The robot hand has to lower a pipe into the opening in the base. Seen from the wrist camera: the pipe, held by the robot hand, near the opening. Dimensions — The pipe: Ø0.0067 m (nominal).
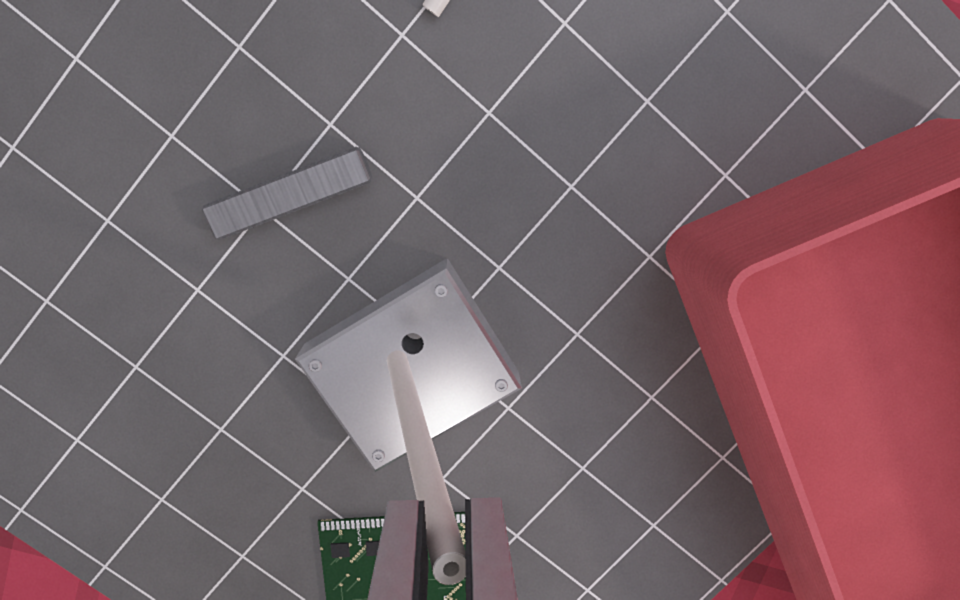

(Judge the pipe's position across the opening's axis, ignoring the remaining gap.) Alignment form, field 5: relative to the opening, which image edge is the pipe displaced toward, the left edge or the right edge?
Left edge

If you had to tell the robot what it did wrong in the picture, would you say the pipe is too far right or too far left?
I'd say it's too far left.

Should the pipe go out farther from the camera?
Yes

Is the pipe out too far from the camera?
No

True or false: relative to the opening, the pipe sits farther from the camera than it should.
False

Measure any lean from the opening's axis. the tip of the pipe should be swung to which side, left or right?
right

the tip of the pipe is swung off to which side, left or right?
left

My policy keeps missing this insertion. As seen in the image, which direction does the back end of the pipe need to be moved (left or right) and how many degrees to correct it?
Left, 9 degrees
